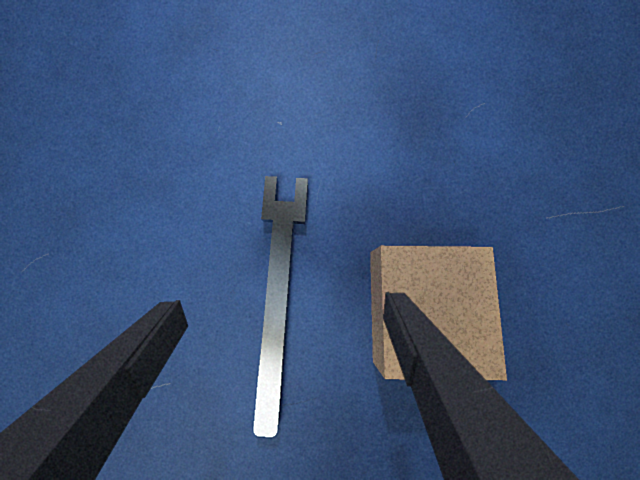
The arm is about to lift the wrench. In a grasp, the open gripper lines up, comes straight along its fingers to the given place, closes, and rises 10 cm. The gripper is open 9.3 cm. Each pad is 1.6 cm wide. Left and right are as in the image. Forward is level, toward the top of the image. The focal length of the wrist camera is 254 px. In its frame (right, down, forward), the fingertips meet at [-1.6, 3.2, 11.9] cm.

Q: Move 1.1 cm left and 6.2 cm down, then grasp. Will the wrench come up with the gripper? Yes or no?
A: Yes

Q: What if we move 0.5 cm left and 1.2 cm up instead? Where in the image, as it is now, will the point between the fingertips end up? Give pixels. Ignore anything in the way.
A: [270, 311]

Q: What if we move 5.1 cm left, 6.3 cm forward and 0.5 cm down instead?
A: [192, 184]

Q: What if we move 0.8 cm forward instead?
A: [285, 292]

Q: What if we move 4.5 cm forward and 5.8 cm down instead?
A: [296, 237]
